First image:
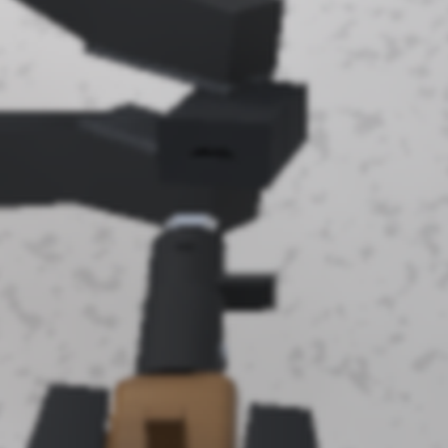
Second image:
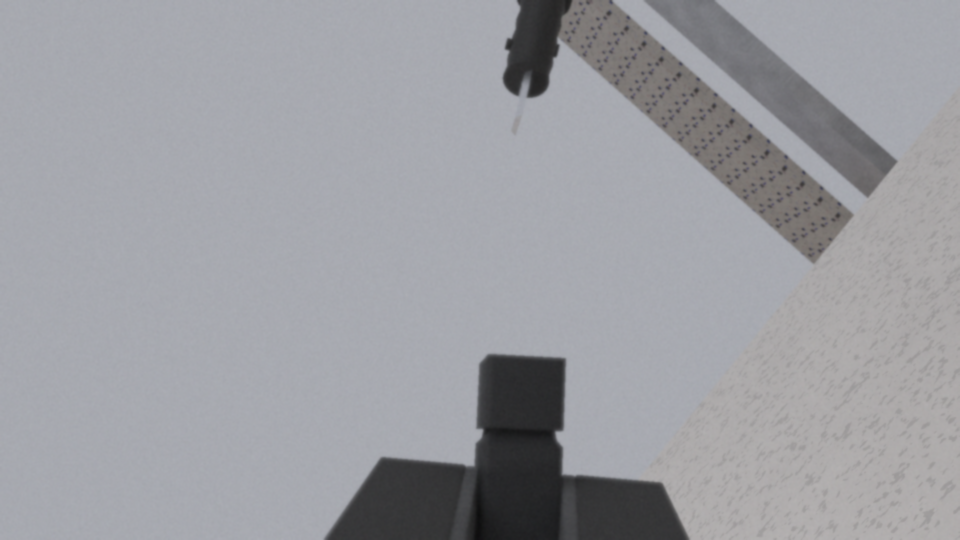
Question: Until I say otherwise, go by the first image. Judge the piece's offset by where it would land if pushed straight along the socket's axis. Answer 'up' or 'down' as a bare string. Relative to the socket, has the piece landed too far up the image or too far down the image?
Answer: up

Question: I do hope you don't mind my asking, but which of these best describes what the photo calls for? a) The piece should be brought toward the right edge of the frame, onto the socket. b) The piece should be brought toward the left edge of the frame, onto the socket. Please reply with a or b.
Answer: b

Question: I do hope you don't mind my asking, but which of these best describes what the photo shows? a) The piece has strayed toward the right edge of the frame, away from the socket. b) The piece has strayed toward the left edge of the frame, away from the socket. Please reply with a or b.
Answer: a

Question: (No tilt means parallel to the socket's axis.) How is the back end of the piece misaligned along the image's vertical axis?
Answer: Tilted down

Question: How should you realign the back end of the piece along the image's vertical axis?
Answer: Tilt it up

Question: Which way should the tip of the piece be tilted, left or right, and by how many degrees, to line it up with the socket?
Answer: Right, 13.5 degrees

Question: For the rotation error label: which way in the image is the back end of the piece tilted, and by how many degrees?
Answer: Right, 13.5°
